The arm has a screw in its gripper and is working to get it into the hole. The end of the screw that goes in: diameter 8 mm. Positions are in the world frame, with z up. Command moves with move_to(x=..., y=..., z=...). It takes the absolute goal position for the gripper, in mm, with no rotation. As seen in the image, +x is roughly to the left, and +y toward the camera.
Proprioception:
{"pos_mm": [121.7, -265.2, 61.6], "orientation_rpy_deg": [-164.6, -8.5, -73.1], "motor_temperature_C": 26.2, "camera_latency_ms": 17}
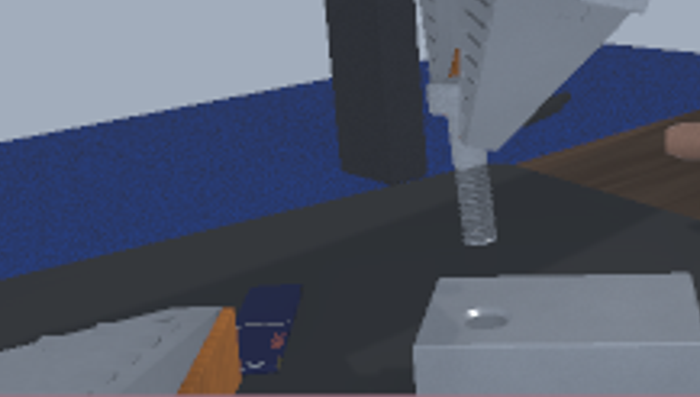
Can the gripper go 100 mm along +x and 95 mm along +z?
move_to(x=221.7, y=-265.2, z=156.6)
